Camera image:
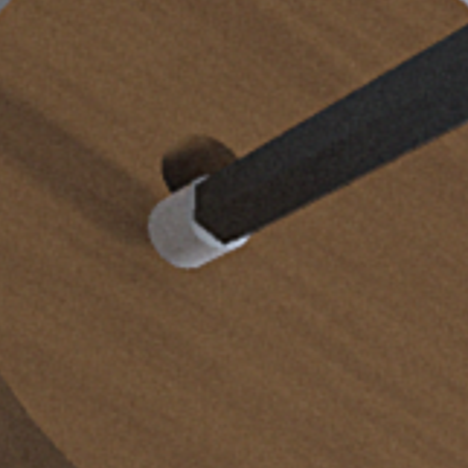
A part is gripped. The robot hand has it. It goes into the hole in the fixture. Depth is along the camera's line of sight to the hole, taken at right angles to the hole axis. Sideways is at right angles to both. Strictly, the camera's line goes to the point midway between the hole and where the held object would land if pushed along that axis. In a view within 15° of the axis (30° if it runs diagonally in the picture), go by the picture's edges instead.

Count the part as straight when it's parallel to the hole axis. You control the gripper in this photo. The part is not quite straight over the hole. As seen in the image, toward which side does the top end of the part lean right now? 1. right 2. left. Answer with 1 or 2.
1
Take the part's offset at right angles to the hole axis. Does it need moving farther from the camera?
Yes.
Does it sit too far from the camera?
No.
